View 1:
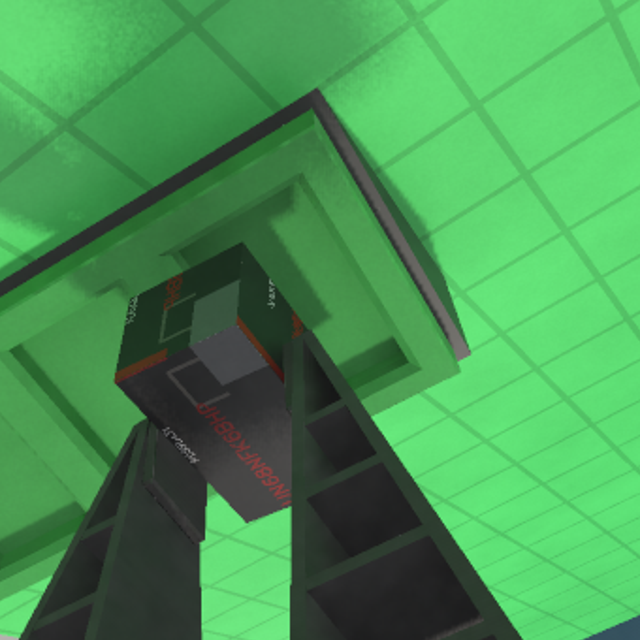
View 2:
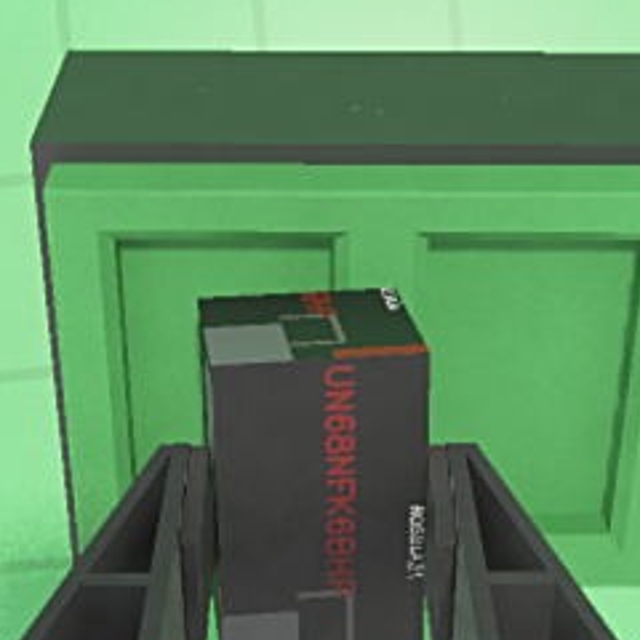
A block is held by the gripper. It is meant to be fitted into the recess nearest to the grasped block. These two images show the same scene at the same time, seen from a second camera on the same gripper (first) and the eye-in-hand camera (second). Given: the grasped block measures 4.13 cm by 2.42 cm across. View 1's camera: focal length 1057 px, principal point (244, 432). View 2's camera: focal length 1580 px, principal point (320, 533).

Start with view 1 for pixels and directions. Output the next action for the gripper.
Tilt the block's back end 3 degrees right and 10 degrees closer to the camera, pivoting on its leading end. Shift the block 0.0092 m right and 0.0025 m closer to the camera. Then slide it straight in.
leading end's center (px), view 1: (247, 348)
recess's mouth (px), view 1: (294, 314)
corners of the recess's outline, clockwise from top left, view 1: (170, 259), (297, 184), (410, 366), (291, 427)
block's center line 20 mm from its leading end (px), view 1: (242, 422)
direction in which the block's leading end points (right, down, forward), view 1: [0.04, -0.70, 0.71]
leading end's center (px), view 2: (299, 446)
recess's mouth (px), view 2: (228, 402)
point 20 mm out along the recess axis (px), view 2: (221, 485)
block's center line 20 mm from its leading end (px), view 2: (320, 516)
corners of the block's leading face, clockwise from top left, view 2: (197, 297), (395, 286), (391, 581), (211, 594)
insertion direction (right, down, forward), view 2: [0.00, -0.57, 0.82]
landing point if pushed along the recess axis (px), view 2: (300, 416)
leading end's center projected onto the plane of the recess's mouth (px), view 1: (247, 328)

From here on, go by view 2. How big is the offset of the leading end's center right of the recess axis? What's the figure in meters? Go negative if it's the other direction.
0.0094
